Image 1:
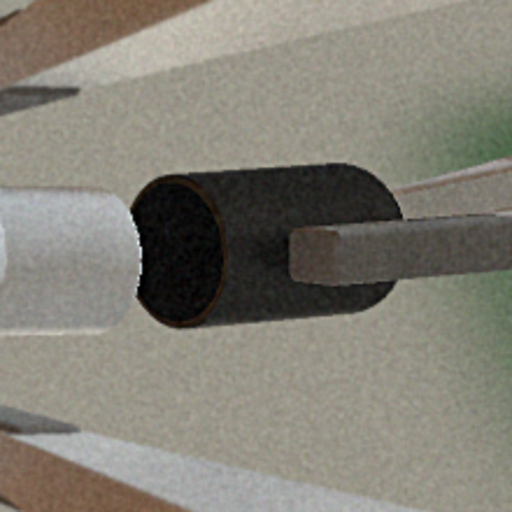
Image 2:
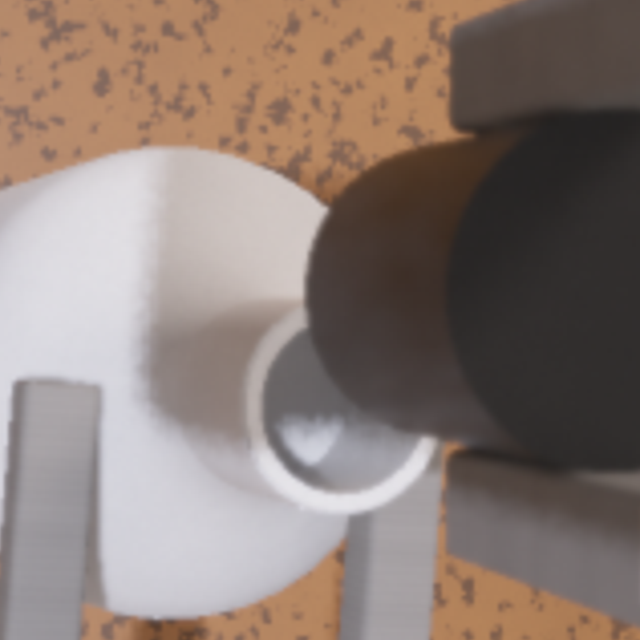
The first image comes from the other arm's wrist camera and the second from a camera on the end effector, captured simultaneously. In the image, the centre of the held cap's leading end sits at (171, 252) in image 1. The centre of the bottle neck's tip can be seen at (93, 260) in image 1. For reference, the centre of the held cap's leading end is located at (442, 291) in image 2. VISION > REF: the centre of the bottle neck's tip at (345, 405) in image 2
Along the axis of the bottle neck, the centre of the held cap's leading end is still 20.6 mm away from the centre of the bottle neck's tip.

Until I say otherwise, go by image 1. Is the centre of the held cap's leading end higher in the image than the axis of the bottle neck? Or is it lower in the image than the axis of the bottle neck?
higher
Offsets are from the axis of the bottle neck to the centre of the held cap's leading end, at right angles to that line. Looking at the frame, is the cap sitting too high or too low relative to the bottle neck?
Too high
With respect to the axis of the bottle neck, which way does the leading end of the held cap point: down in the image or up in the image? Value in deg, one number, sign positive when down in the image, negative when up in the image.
4
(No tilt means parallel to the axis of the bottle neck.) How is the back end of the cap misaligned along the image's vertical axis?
Tilted up
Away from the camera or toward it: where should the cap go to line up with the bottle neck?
Toward it
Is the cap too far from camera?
Yes
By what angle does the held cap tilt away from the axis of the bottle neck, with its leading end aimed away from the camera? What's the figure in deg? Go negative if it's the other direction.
1
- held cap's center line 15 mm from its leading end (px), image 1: (257, 245)
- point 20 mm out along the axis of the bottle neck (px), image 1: (218, 260)
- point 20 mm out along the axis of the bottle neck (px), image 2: (443, 418)
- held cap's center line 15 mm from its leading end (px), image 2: (522, 291)
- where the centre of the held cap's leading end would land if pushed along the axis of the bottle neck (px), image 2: (341, 293)
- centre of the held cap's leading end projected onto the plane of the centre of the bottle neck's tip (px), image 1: (50, 252)
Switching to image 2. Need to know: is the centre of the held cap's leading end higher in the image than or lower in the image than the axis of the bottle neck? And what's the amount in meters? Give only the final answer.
0.0106 m higher
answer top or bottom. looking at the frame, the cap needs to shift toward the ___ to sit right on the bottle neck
bottom
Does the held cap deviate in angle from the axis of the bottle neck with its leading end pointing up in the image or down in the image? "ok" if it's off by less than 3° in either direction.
ok
